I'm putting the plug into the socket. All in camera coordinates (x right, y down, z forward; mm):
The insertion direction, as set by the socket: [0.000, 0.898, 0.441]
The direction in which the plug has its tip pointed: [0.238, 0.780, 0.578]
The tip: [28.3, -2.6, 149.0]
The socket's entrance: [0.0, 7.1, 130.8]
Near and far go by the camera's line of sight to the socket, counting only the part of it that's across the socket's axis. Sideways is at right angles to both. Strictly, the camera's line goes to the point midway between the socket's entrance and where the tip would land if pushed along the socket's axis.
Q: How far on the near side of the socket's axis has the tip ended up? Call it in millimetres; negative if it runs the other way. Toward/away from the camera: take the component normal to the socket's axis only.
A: -23.7
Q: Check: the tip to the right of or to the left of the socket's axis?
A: right
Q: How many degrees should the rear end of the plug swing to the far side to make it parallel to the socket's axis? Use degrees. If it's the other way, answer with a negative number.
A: +11.9
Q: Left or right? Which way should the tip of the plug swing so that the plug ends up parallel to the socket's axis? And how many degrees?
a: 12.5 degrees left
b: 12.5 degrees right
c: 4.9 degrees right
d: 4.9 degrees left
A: a
